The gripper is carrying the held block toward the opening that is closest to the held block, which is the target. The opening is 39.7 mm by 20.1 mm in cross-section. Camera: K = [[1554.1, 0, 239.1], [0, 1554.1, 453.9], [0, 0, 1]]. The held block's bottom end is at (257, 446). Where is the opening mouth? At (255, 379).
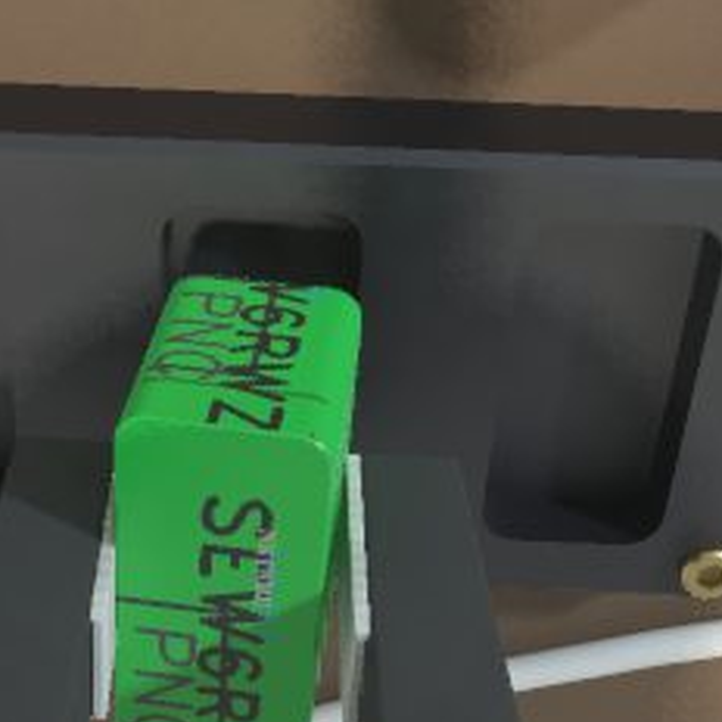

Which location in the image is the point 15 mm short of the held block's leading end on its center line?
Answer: (233, 537)
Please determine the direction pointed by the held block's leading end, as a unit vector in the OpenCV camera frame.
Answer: [0.15, -0.56, 0.81]
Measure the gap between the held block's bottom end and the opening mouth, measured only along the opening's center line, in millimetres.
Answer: 11
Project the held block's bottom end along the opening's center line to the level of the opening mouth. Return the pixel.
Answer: (259, 389)
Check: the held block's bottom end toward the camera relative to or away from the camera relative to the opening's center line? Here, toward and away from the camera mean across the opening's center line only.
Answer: away
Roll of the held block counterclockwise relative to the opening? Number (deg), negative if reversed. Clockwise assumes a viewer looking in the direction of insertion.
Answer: -1
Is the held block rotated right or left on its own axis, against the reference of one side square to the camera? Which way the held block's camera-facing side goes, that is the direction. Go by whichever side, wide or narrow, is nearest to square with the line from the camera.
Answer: left
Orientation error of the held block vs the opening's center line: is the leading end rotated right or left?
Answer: right
